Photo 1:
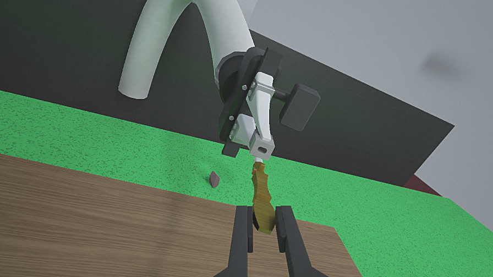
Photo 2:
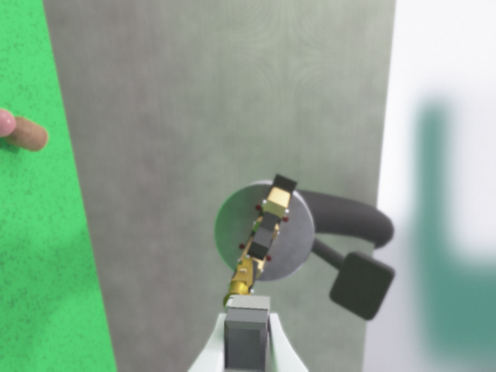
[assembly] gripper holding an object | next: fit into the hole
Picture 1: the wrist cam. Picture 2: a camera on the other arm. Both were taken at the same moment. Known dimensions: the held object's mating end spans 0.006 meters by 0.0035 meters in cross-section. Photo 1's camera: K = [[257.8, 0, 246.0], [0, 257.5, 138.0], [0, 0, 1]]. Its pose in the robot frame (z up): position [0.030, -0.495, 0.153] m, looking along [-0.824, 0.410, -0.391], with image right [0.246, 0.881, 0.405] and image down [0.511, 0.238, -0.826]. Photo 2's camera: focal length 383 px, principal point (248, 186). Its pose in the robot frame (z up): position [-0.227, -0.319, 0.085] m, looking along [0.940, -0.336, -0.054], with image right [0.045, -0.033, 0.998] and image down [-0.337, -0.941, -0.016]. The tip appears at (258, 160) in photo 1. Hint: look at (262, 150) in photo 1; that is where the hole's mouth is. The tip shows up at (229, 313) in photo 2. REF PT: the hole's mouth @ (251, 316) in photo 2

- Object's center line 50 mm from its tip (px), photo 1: (262, 200)
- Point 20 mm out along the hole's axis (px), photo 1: (263, 163)
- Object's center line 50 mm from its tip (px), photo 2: (245, 274)
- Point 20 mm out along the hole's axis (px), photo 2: (256, 297)
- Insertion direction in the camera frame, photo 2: [-0.10, 0.05, -0.99]
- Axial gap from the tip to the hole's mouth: 1 mm
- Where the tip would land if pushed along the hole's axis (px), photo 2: (229, 314)
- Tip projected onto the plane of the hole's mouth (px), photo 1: (258, 159)
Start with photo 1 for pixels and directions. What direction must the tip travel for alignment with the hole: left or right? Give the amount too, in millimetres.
Right, 4 mm
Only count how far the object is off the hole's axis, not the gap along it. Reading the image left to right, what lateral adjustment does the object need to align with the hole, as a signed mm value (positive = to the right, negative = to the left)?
+4 mm
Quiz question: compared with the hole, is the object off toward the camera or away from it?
Away from it
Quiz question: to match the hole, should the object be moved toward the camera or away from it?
Toward it
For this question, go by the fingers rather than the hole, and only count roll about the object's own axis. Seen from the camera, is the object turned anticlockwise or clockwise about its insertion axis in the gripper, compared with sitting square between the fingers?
Clockwise
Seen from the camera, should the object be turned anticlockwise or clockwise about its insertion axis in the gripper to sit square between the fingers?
Anticlockwise
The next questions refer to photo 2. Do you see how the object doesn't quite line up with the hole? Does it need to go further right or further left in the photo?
It needs to go further right.
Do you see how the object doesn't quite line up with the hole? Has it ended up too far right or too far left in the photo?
It's ended up too far left.
